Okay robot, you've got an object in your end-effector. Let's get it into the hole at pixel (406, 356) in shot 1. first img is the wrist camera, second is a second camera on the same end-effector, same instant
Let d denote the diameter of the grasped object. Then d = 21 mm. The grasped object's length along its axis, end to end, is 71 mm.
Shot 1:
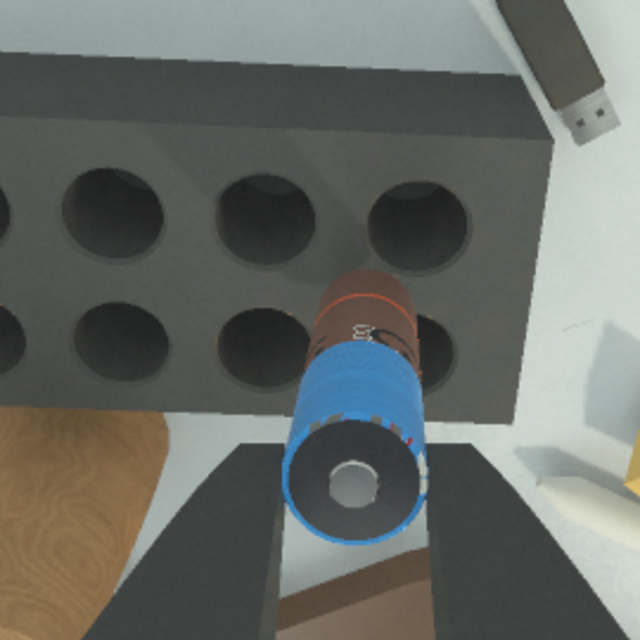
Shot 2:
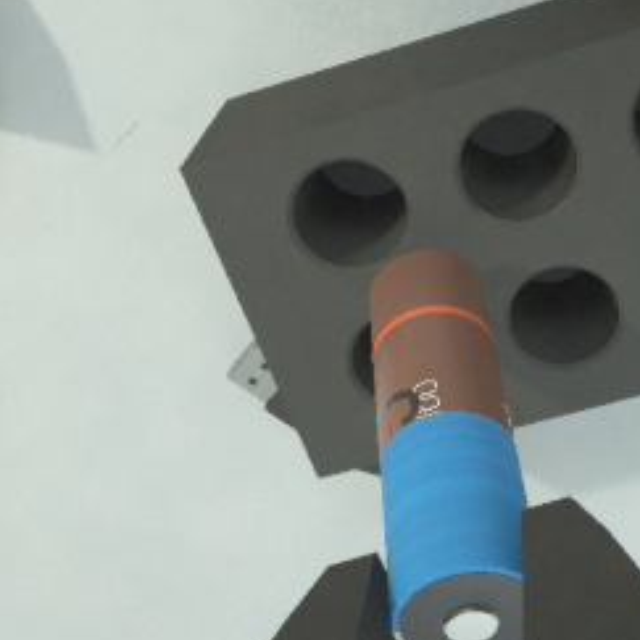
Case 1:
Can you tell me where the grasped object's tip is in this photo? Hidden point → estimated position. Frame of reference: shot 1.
[366, 315]

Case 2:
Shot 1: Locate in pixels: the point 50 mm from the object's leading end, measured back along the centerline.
[358, 419]

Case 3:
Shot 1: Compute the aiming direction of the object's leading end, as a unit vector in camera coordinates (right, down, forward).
[0.04, -0.23, 0.97]

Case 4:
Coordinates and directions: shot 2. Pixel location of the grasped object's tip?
[426, 295]

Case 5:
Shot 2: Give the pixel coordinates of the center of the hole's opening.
[350, 217]

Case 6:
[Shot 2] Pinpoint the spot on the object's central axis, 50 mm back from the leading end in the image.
[454, 502]

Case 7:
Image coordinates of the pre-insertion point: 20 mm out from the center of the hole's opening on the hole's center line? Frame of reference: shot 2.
[339, 263]

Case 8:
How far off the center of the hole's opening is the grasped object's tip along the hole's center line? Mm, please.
8.4 mm

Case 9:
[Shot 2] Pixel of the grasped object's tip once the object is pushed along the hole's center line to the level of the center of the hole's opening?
[427, 275]

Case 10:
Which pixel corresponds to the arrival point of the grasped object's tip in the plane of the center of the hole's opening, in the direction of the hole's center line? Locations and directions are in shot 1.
[366, 295]

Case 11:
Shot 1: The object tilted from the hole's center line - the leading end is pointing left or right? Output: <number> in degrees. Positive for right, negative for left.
1

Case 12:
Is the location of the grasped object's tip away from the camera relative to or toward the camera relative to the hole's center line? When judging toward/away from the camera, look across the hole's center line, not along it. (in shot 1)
Toward

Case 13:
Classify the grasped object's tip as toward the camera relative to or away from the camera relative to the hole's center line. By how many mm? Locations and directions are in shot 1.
Toward, 16.6 mm

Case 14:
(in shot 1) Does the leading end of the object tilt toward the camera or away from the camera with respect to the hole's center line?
Away

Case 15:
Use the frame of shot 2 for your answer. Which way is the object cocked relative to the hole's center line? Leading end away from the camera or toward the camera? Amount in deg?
Toward, 10°

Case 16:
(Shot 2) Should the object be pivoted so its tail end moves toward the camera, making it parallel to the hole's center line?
Yes

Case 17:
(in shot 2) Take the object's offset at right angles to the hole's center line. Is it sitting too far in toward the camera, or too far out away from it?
Too far out away from it

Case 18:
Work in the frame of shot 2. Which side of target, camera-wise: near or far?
Far.
